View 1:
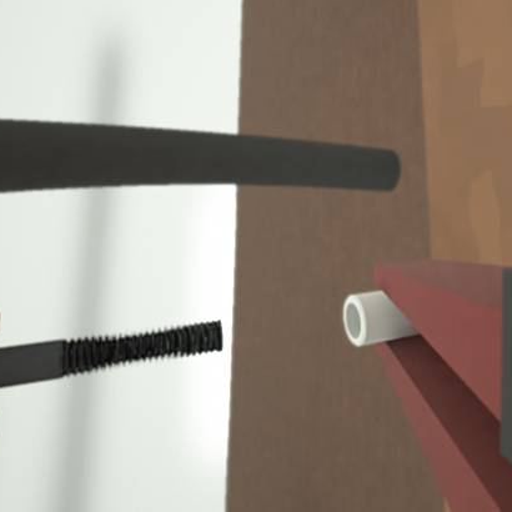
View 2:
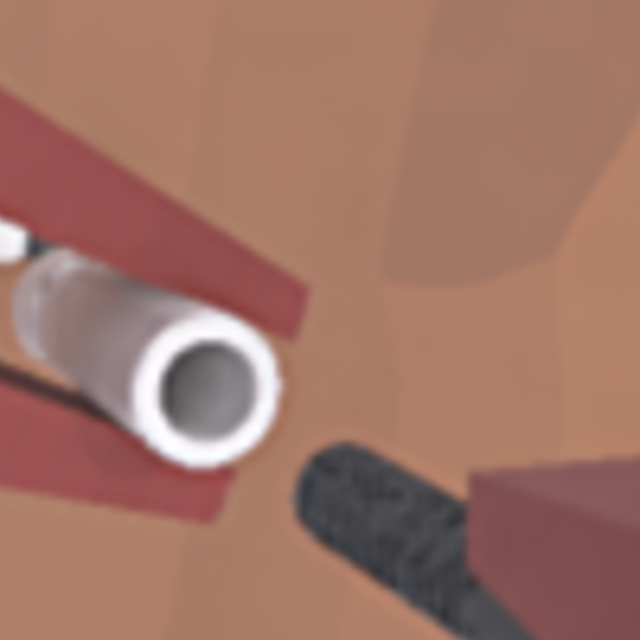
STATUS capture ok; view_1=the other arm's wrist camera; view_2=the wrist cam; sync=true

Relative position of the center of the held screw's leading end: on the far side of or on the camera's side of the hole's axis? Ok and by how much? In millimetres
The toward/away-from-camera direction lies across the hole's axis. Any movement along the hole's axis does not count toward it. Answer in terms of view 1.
0.3 mm to the far side
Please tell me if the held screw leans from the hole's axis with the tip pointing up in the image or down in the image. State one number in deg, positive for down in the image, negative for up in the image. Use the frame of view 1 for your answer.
+1
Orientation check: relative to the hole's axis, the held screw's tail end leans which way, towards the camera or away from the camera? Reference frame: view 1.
away
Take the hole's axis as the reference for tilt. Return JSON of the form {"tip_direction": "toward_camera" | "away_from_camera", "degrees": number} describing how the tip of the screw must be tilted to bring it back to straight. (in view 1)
{"tip_direction": "away_from_camera", "degrees": 2}
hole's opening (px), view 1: [353, 320]
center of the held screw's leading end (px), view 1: [221, 335]
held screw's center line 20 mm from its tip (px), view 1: [89, 354]
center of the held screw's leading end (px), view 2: [340, 493]
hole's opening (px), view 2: [208, 391]
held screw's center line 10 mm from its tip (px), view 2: [412, 537]
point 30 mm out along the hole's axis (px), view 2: [370, 490]
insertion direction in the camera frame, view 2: [-0.35, -0.05, 0.94]
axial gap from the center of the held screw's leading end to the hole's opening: 24.6 mm
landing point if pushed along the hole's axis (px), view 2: [212, 411]
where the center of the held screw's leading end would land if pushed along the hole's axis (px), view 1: [351, 313]
